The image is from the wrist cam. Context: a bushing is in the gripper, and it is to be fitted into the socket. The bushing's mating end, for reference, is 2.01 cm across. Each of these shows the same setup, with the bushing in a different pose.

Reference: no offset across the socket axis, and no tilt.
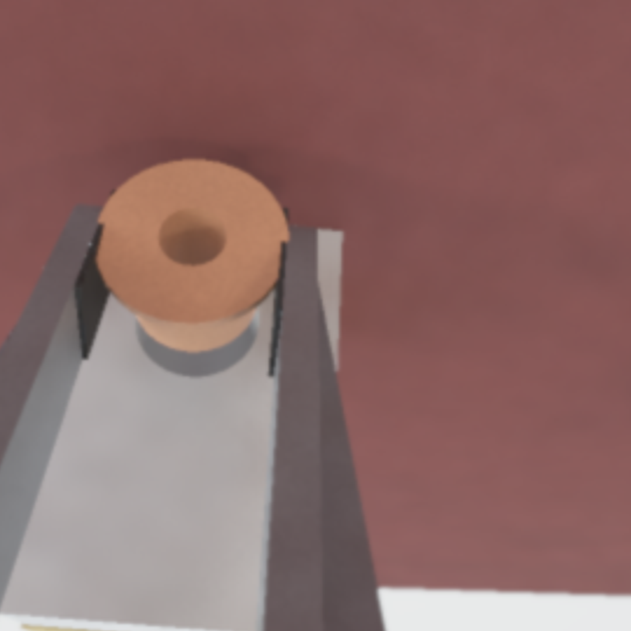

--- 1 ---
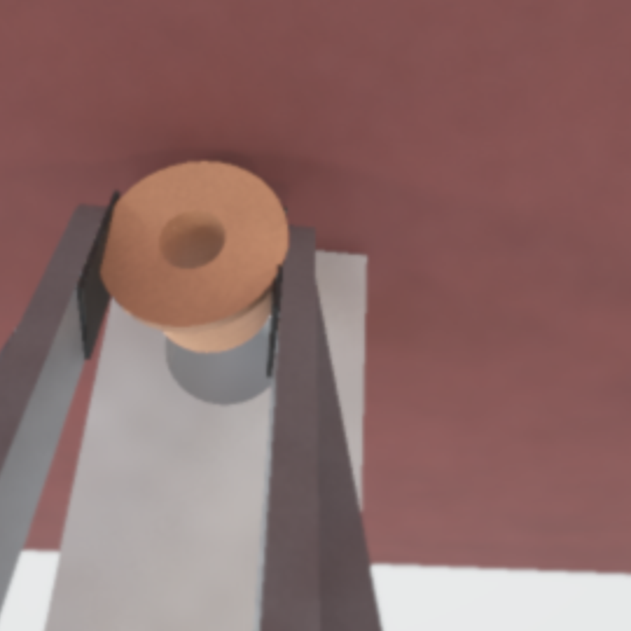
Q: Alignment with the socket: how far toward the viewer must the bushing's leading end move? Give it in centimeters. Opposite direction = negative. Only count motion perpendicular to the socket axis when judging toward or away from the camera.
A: 0.37
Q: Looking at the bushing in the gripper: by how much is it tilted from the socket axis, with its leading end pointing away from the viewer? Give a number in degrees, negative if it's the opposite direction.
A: -2
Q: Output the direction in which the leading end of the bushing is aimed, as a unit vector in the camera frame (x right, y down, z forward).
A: [0.09, 0.50, 0.86]

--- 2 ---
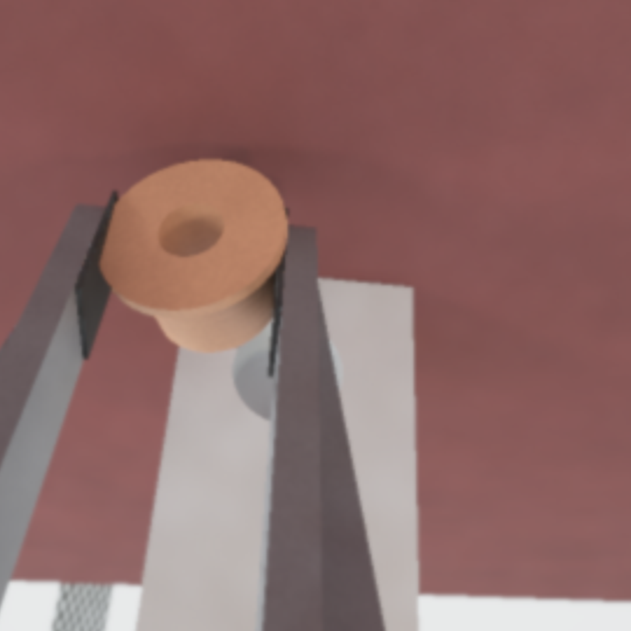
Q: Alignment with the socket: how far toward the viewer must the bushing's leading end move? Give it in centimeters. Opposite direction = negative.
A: 0.02
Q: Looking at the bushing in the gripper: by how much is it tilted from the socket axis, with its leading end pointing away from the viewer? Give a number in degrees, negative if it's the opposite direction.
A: -6
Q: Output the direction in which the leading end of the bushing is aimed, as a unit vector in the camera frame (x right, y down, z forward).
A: [0.15, 0.60, 0.78]

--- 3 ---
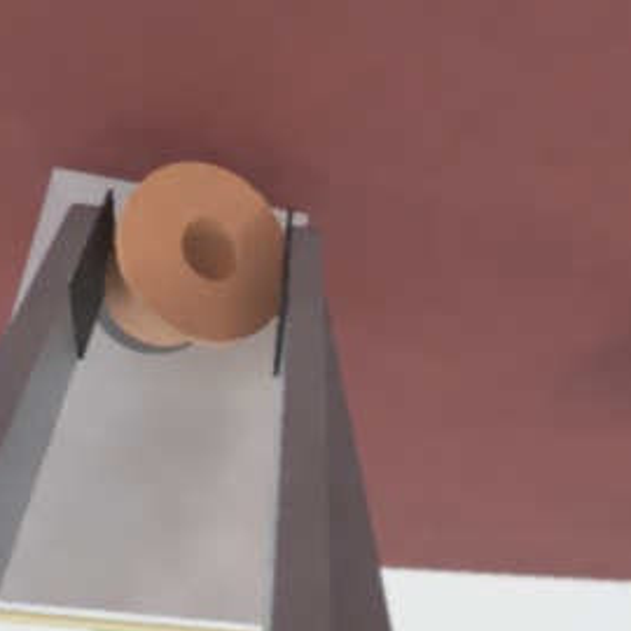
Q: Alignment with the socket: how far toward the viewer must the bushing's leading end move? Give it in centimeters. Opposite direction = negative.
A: -0.01
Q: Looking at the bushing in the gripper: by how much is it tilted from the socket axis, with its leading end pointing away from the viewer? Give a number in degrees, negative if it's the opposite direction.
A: 4
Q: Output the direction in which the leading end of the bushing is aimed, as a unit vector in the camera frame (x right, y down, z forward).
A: [-0.56, 0.33, 0.76]

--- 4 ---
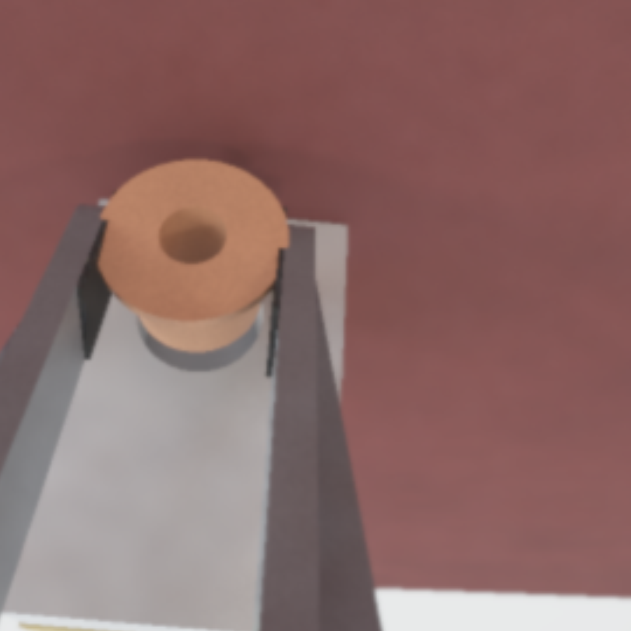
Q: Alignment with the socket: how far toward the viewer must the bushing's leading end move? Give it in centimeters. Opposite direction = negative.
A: 0.00
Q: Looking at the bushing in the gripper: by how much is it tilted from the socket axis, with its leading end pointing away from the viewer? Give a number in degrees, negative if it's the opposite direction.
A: -1
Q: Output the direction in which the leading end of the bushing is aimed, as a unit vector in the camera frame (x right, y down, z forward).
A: [-0.05, 0.53, 0.84]

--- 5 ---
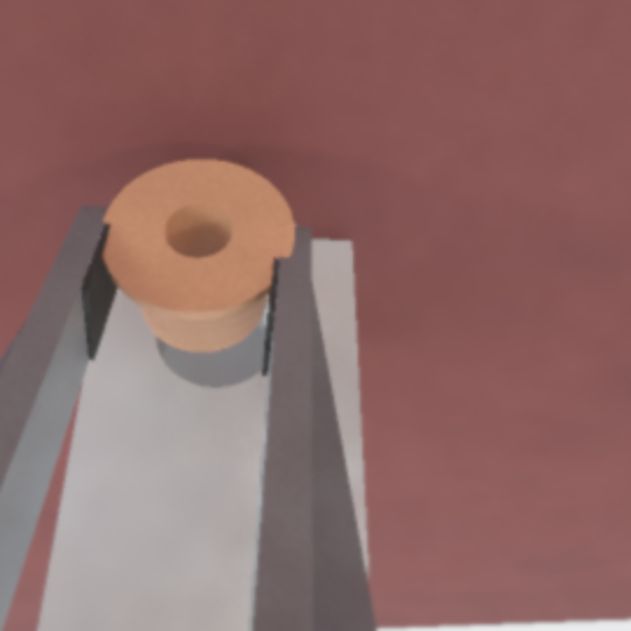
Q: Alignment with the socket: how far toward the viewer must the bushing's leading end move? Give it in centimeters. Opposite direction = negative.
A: -0.01
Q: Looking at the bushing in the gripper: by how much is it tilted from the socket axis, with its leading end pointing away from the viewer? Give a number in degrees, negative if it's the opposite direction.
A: -1
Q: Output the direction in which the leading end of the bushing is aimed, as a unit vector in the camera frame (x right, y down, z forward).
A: [-0.05, 0.59, 0.81]

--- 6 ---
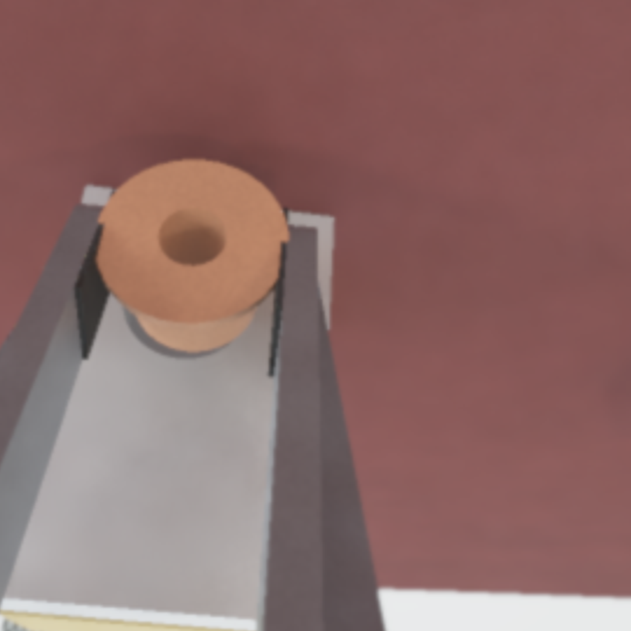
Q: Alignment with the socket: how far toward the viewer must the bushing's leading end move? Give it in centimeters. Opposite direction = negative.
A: -0.17
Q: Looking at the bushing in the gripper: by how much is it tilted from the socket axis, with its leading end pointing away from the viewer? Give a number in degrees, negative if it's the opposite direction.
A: 0
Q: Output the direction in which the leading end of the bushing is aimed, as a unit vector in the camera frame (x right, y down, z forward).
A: [-0.08, 0.52, 0.85]

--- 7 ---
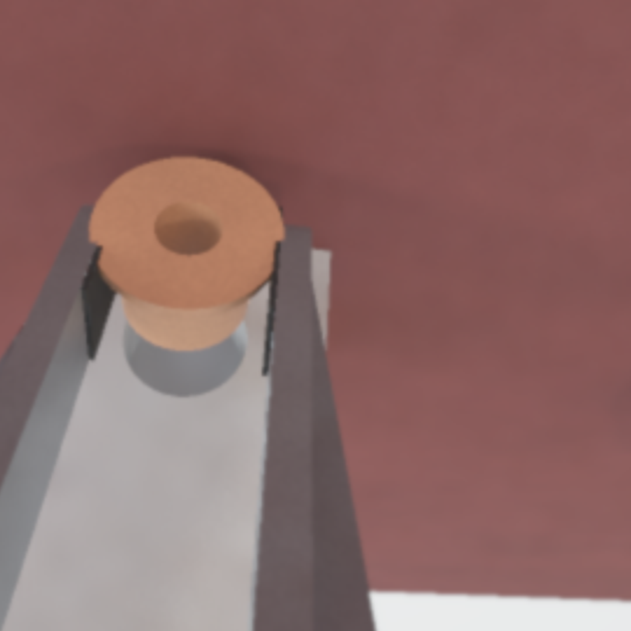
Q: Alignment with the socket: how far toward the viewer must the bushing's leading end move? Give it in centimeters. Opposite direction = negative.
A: 0.20
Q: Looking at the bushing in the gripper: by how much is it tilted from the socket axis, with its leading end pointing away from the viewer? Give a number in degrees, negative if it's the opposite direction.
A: -6
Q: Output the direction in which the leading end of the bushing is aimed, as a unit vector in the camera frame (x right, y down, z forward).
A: [-0.13, 0.60, 0.79]
